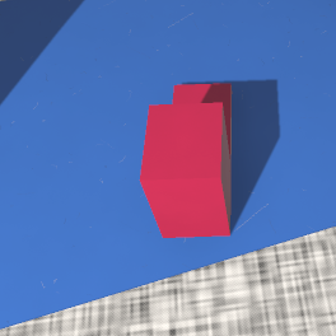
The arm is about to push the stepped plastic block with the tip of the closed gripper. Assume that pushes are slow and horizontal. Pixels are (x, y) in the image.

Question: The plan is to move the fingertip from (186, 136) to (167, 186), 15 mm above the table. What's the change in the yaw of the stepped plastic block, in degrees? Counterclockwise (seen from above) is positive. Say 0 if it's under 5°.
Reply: 33
